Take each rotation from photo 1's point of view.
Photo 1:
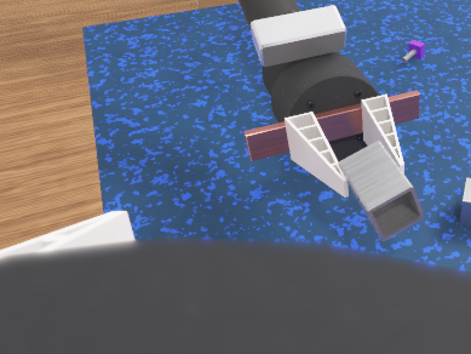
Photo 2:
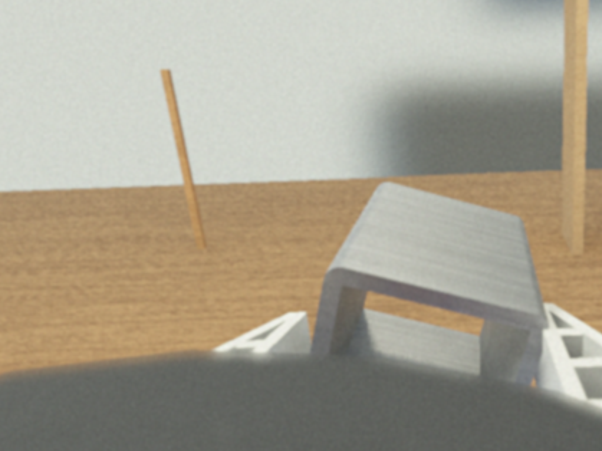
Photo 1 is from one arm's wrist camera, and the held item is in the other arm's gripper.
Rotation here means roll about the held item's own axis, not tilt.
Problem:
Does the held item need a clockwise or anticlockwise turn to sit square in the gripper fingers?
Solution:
clockwise
